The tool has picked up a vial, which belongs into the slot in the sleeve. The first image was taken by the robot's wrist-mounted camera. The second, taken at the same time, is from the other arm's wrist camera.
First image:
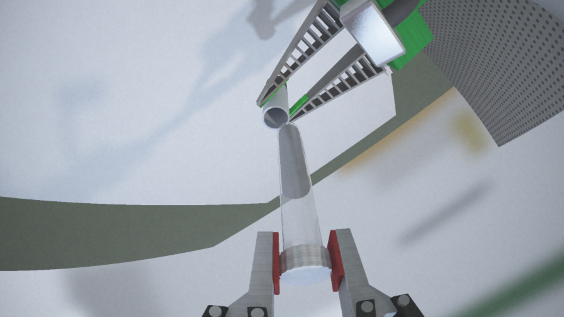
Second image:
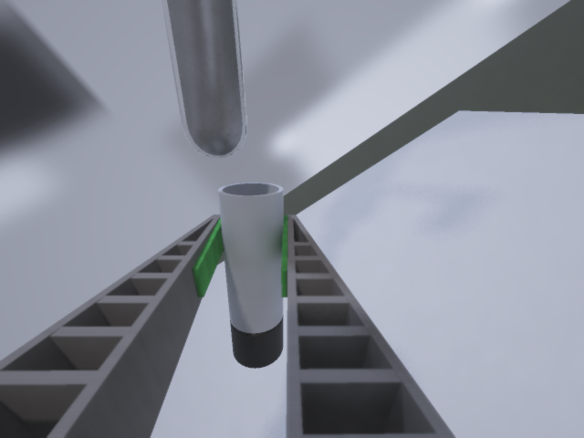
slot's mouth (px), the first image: [275, 118]
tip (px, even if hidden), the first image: [288, 128]
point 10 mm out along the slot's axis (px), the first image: [275, 124]
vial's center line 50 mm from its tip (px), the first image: [293, 169]
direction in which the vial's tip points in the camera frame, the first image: [-0.05, -0.64, 0.77]
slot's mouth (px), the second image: [251, 188]
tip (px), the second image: [219, 157]
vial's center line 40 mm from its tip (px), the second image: [200, 5]
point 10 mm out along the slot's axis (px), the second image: [250, 160]
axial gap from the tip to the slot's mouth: 11 mm
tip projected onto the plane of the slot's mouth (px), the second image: [222, 191]
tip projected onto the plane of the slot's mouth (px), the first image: [287, 121]
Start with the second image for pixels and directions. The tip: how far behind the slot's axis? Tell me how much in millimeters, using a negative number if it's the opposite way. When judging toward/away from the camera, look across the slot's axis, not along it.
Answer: -3
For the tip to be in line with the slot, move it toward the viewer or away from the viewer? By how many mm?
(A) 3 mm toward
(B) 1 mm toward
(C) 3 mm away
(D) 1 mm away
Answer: C
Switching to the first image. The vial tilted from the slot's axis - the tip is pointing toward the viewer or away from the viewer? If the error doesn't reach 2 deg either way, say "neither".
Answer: neither
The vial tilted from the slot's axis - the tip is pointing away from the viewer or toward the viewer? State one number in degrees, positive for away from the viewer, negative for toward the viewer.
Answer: -1
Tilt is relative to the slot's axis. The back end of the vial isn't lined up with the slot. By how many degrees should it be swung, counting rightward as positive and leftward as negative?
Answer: -2°
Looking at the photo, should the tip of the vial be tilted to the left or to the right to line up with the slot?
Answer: To the right.
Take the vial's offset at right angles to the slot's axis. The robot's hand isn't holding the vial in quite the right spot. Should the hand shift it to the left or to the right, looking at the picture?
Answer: It should shift it to the left.
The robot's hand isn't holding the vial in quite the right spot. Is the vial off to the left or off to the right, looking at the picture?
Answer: It's off to the right.
